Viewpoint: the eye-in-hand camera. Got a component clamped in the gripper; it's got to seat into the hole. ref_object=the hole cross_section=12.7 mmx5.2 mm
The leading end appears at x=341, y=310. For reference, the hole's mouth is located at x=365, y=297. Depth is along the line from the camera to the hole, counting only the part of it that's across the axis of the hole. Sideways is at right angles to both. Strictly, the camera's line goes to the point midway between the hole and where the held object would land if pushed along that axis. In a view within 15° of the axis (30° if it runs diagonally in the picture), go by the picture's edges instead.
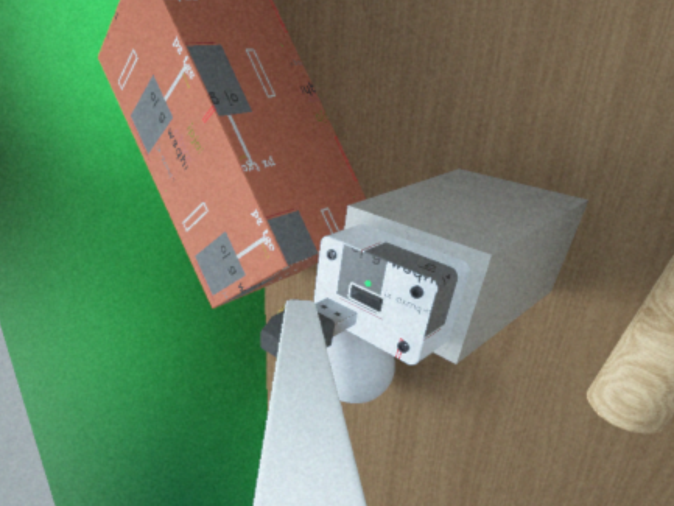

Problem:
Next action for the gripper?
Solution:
It's lined up and straight, so guide it straight in.
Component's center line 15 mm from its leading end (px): x=309, y=327
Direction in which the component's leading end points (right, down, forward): [0.76, -0.33, 0.56]
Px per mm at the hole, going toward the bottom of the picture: 3.1
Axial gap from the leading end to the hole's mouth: 12.2 mm
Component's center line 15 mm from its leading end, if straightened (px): x=309, y=327
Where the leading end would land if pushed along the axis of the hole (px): x=365, y=298
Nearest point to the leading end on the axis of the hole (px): x=341, y=310
